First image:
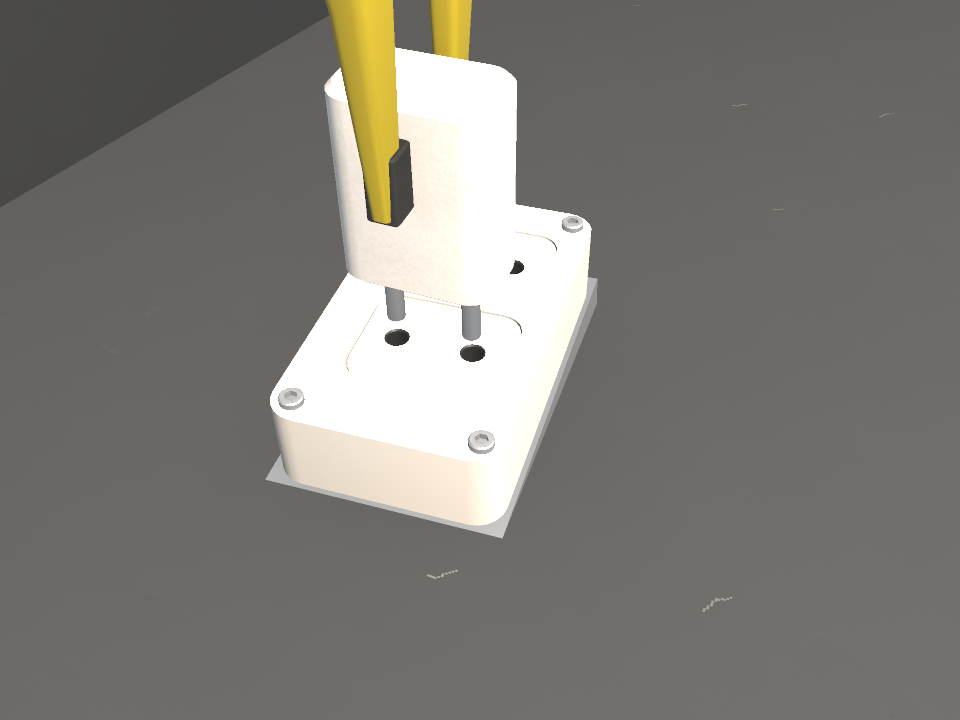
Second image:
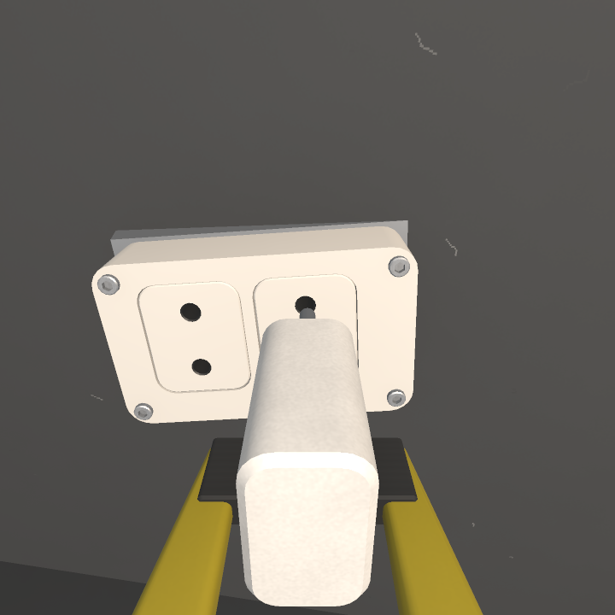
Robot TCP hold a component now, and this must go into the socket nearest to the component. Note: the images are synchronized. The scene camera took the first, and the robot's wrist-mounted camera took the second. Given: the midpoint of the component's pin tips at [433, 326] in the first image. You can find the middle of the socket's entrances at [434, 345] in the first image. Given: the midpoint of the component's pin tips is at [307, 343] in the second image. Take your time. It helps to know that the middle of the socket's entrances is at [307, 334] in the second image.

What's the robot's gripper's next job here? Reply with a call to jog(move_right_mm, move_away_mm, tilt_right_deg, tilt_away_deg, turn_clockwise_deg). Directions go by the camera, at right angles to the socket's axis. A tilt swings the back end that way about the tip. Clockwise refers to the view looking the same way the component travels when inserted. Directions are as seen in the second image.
jog(0.0, 0.0, 0, 0, -4)
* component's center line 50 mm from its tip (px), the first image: [423, 141]
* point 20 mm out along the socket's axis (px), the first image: [431, 279]
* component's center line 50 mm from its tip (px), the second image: [307, 476]
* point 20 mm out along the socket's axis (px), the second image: [307, 371]
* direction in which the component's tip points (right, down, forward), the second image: [0.00, -0.43, 0.90]
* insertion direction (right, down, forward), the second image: [0.00, -0.43, 0.90]
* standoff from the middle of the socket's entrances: 6 mm
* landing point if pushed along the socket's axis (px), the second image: [307, 334]
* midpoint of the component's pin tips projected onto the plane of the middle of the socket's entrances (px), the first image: [434, 345]
